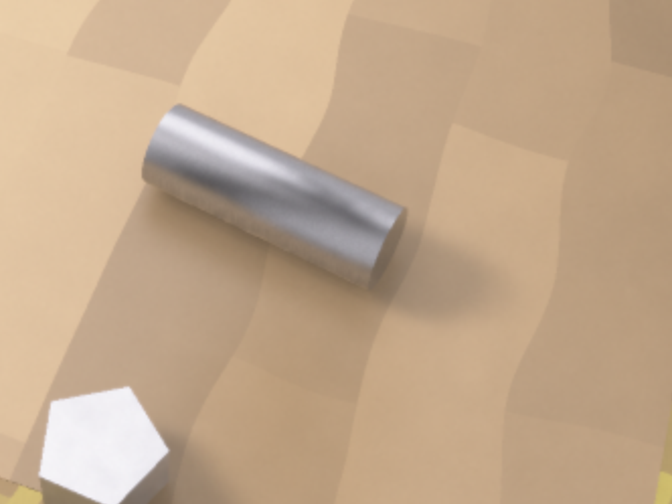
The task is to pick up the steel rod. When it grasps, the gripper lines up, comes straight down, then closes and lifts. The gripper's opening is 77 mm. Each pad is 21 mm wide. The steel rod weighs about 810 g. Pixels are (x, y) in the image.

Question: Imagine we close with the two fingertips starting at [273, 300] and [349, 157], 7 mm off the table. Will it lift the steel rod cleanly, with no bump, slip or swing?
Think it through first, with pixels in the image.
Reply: Way in: clear.
The fingers overlap it by 29 mm from their tips.
Width at the pads: 36 mm
Once gripped, the pads press on it head-on.
Weight: about 810 g
Center of mass: [272, 194], 18 mm horizontally from the middle of where it's gripped
The pads can hold that.
Answer: Yes
